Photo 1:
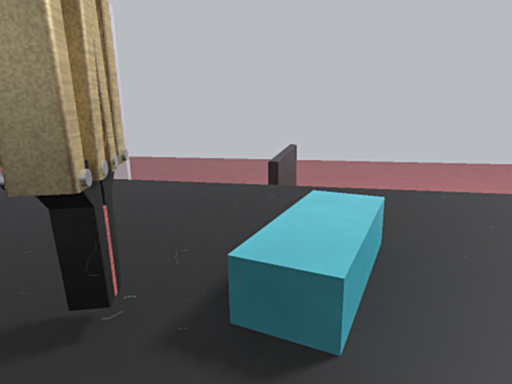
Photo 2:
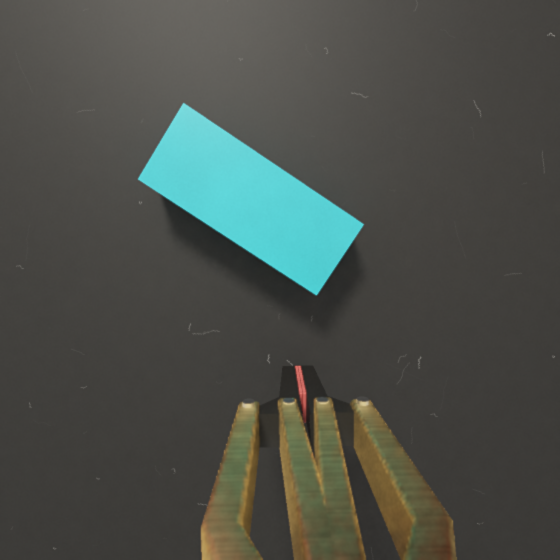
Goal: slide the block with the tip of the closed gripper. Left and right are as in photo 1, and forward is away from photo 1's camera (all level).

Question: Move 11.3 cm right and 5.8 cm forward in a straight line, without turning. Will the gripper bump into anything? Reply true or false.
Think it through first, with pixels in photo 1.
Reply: Path of the gripper's tip: [97, 296] to [371, 230]
Height above the table: 1.0 cm to 1.0 cm
After 5.4 cm, a finger hits the block at [256, 233].
Answer: true
